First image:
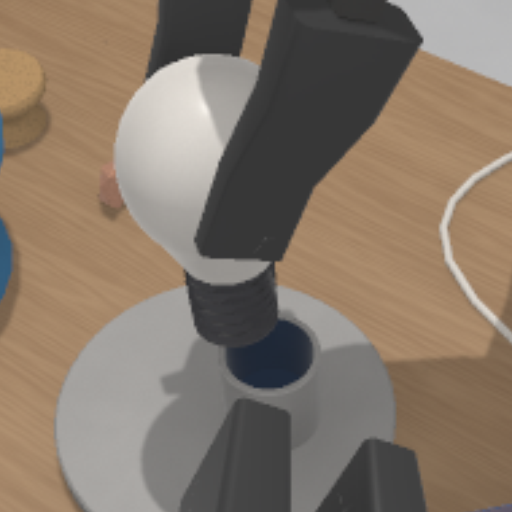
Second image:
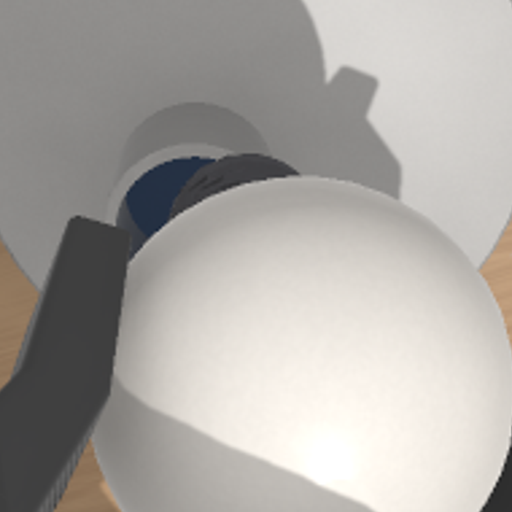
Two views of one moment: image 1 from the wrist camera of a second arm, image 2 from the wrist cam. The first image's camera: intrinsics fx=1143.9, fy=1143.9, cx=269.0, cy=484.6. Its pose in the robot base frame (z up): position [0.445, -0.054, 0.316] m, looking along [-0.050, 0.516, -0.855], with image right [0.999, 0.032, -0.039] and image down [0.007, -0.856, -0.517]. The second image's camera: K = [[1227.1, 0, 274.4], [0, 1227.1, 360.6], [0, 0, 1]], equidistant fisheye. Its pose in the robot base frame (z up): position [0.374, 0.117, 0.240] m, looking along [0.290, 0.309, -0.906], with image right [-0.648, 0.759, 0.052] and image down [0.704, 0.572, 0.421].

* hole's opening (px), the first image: x=269, y=352
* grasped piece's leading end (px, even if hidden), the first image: x=236, y=317
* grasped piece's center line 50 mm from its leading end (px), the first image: x=218, y=182
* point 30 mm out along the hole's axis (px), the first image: x=265, y=287
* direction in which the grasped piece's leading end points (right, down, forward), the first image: [0.07, 0.59, 0.81]
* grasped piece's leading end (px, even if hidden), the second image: x=245, y=227
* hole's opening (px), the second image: x=193, y=232
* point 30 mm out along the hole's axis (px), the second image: x=191, y=298
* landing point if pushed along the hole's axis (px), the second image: x=243, y=203
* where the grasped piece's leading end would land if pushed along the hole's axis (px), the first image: x=238, y=344
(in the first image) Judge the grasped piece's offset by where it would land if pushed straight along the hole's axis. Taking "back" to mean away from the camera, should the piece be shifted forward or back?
forward
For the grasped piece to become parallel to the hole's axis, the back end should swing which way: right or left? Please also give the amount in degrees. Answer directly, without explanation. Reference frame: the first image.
right, 1°
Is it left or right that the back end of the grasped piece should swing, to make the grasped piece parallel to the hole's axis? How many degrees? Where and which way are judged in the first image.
right, 1°
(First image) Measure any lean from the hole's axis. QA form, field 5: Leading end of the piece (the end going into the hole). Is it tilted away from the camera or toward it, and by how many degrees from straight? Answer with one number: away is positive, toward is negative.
-5°
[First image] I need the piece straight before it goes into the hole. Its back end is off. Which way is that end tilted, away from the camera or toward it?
Away from the camera.
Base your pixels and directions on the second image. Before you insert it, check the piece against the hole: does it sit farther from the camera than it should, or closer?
Closer
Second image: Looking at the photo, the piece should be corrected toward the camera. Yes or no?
No
